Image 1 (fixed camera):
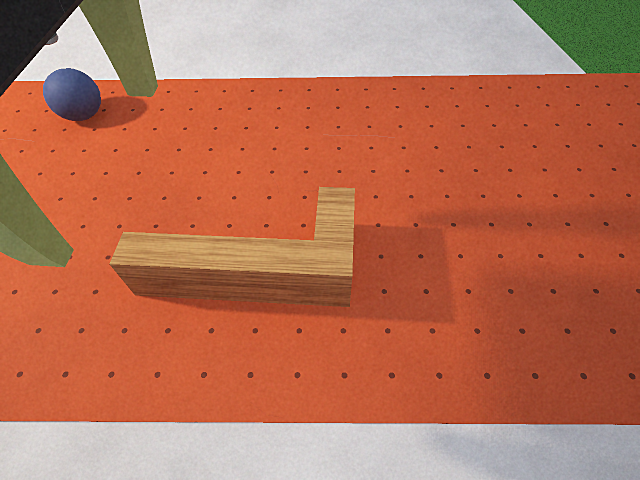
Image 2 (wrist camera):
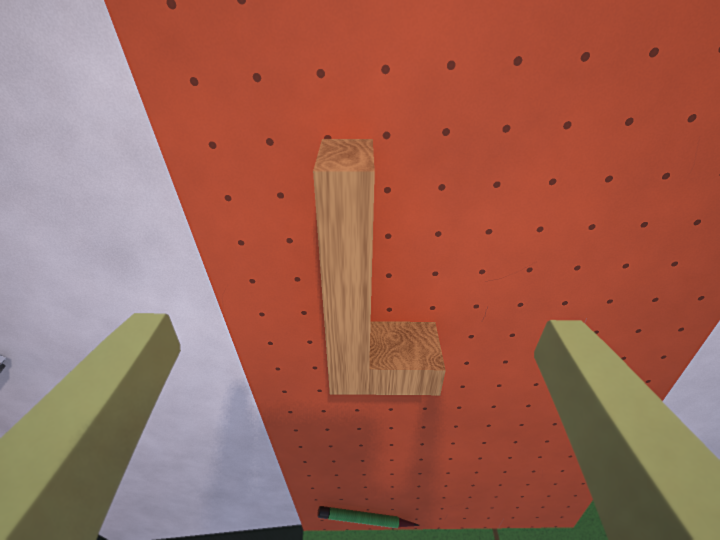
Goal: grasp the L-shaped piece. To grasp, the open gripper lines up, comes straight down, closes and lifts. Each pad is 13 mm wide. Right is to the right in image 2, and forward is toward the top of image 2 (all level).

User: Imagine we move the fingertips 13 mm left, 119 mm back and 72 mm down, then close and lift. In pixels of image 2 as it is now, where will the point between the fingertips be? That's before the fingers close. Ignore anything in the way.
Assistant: [337, 386]

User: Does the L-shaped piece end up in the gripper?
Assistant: No
